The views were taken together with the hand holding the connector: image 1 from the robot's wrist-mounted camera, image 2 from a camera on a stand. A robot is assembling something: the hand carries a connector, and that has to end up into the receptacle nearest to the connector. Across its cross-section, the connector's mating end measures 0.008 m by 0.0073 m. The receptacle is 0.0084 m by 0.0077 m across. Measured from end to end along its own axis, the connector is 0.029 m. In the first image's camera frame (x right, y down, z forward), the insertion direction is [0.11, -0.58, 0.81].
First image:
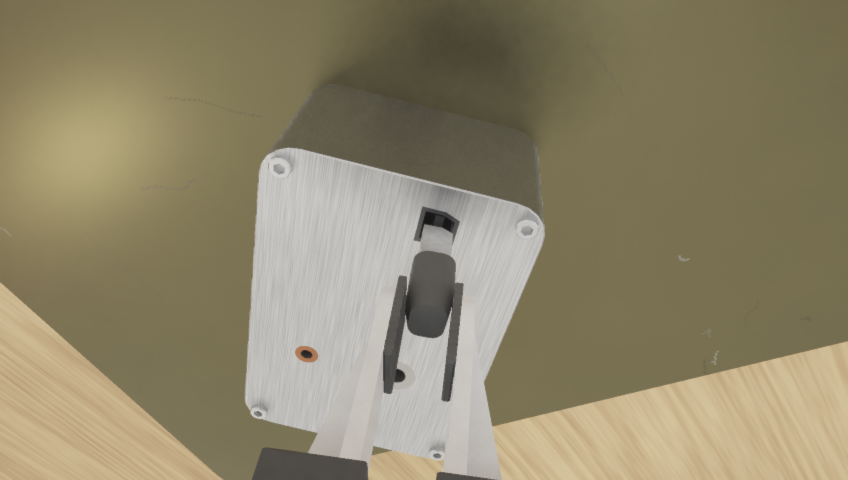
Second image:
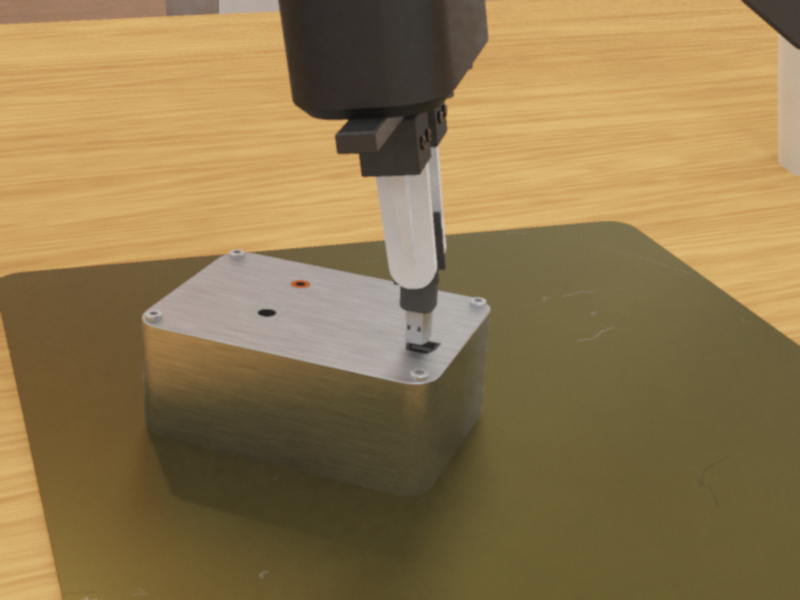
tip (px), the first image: (436, 239)
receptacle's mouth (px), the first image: (437, 228)
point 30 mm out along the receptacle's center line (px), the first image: (423, 309)
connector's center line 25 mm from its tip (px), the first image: (428, 308)
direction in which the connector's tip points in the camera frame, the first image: [0.08, -0.59, 0.81]
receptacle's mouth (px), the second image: (421, 346)
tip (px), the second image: (416, 339)
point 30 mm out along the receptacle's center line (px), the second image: (427, 261)
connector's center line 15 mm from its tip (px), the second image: (418, 298)
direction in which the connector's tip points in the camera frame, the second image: [-0.04, 0.90, 0.44]
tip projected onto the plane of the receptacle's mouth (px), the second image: (416, 345)
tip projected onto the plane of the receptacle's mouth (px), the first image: (437, 234)

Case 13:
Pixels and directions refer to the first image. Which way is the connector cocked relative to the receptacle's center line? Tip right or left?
left

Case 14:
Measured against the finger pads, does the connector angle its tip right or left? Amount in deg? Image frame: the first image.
left, 2°

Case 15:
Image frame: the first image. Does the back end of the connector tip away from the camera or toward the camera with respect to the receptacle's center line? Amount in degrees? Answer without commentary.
0°

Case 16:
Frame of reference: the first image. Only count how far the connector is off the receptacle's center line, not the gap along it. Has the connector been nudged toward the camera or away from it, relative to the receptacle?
Away from it
